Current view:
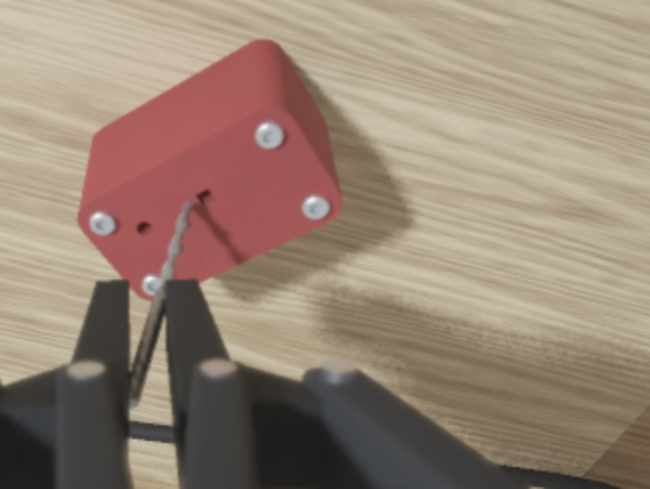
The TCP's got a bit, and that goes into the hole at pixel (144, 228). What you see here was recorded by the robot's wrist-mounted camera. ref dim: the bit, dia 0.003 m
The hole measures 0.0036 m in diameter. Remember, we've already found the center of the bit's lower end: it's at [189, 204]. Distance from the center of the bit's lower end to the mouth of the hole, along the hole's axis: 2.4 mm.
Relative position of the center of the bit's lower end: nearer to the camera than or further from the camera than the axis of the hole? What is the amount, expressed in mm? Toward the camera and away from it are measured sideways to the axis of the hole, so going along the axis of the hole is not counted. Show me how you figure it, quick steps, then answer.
Leading end at [189, 204], hole at [144, 228]
Gap along the axis ≈ 2.4 mm
Pushed straight in, it lands at [189, 197]
Its miss has a component of 33.5 px nearer to the camera
Scale that way ≈ 3.88 px/mm
Offset = 33.5 / 3.88 = 8.6 mm
Answer: Nearer, 8.6 mm

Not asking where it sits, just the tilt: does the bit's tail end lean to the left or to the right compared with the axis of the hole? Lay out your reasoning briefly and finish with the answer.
Leading end at [189, 204]
50 mm back along its center line: [135, 385]
If it were straight, that would be at [185, 377]
The difference has a component of 49.5 px to the left
At about 6.06 px/mm, that's 49.5 / 6.06 = 8.2 mm
Its tail end leans asin(8.2 / 50) = 9° that way, so its leading end points to the right
Answer: Left

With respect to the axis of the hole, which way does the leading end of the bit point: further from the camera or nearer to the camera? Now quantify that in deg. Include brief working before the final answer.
Leading end at [189, 204]
50 mm back along its center line: [135, 385]
If it were straight, that would be at [185, 377]
The difference has a component of 13.5 px further from the camera
At about 4.25 px/mm, that's 13.5 / 4.25 = 3.2 mm
Its tail end leans asin(3.2 / 50) = 4° that way, so its leading end points nearer to the camera
Answer: Nearer, 4°
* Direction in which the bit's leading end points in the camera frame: [0.21, -0.67, 0.71]
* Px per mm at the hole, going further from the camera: 3.8
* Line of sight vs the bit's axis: 39°
